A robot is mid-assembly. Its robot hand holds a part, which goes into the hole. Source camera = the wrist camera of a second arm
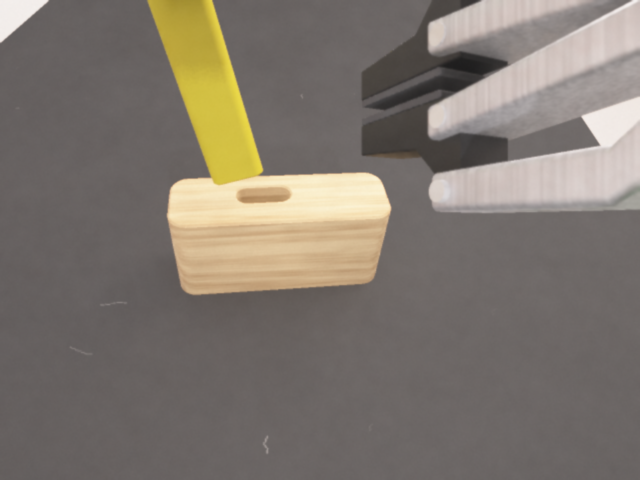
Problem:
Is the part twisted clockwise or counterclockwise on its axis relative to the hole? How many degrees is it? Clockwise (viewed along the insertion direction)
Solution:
2° clockwise
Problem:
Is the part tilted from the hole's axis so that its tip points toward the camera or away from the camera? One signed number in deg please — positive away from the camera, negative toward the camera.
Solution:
-17
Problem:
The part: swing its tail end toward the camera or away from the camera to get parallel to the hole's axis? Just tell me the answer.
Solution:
Toward
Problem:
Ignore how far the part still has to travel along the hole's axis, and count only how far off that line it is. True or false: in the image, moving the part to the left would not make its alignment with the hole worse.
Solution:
False
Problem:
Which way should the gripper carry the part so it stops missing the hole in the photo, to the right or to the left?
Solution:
It should carry it to the right.
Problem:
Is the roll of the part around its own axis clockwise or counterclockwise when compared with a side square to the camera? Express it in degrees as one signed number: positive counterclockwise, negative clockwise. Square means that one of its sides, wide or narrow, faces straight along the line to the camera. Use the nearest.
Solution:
-10
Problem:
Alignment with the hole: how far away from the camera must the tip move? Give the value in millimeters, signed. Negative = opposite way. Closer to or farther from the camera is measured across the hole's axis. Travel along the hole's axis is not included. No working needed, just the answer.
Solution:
1.1
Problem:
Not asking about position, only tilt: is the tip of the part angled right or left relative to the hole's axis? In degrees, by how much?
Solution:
15° right
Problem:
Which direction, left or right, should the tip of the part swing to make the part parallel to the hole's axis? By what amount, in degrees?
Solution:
15° left
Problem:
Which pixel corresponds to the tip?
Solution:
[238, 178]
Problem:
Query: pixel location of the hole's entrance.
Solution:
[263, 193]
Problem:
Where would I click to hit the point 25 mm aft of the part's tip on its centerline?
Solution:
[222, 129]
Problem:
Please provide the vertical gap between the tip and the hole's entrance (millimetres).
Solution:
11.3
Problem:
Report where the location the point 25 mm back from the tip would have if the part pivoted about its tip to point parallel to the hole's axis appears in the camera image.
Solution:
[236, 134]
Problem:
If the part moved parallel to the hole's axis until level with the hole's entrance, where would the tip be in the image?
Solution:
[239, 195]
